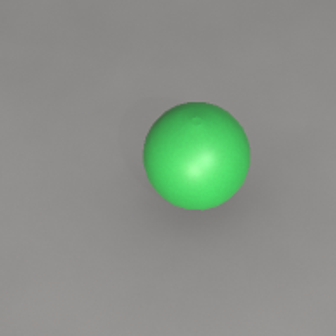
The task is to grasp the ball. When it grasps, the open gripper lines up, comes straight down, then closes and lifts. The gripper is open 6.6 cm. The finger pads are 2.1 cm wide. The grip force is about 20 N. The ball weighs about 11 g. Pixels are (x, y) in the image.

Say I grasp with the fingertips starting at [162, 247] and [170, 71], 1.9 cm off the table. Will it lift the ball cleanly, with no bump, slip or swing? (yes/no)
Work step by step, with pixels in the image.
Way in: clear.
The fingers overlap it by 1.4 cm from their tips.
Width at the pads: 3.1 cm
Once gripped, the pads press on it about 10° from head-on.
Weight: about 11 g
Center of mass: [196, 156], 0.7 cm horizontally from the middle of where it's gripped
The pads can hold that.
Answer: yes
